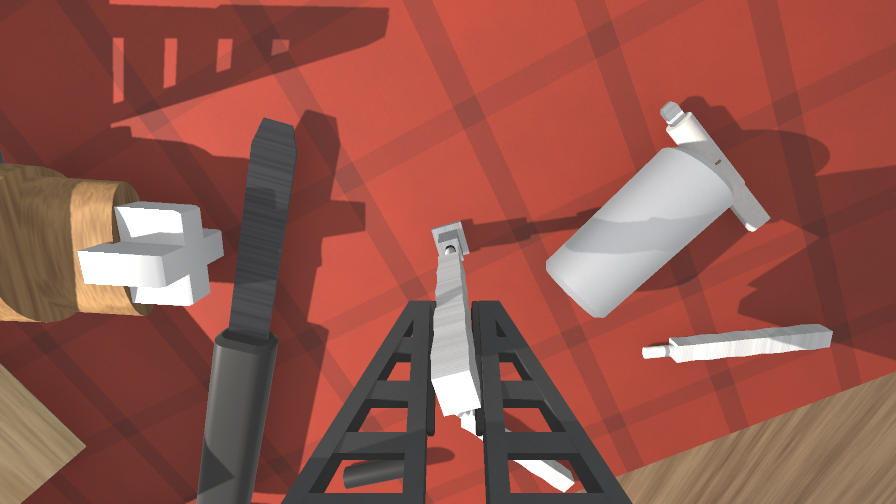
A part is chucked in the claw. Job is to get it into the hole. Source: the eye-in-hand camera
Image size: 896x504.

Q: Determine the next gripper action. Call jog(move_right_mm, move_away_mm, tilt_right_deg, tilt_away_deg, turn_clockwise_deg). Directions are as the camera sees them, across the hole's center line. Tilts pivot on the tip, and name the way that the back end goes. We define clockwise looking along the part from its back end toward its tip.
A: jog(0.0, 0.1, 0, 0, 0)

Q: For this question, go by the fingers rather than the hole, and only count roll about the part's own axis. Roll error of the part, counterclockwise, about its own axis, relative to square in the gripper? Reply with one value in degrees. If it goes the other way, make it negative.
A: 16
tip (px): (451,253)
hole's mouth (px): (451,252)
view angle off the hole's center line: 17 deg
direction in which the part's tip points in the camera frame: [0.00, -0.30, 0.95]
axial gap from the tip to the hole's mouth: 2.1 mm
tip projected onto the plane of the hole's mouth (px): (451,251)
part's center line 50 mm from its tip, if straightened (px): (453,336)
